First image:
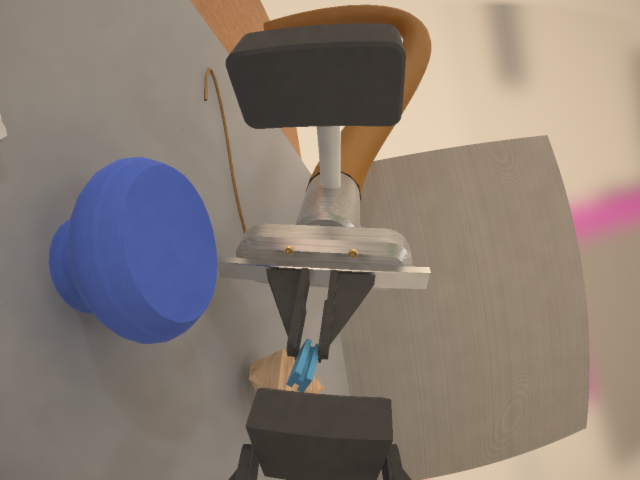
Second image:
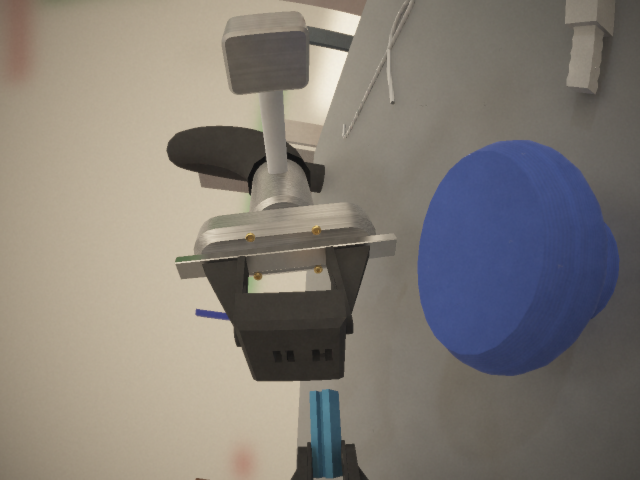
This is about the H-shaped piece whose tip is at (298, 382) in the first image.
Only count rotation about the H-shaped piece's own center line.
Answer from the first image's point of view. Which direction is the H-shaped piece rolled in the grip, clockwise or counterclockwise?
Clockwise

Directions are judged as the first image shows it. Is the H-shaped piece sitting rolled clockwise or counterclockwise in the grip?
Clockwise

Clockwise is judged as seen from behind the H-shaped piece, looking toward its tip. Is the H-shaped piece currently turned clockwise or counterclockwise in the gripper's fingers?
Counterclockwise
